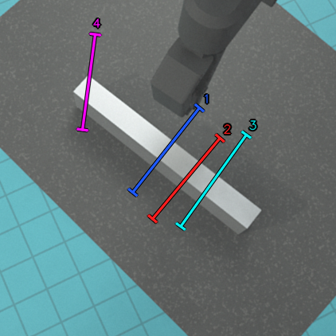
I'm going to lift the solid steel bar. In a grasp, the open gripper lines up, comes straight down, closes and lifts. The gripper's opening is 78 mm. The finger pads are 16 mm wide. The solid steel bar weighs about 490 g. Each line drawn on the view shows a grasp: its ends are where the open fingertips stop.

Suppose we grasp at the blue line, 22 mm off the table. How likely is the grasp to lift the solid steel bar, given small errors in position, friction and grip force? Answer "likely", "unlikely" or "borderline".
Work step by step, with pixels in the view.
Open fingertips: [132, 192] and [199, 107]
Way in: clear.
The fingers overlap it by 3 mm from their tips.
Width at the pads: 16 mm
Once gripped, the pads press on it head-on.
Weight: about 490 g
Center of mass: [162, 154], 1 mm horizontally from the middle of where it's gripped
The pads can hold that.
Answer: likely
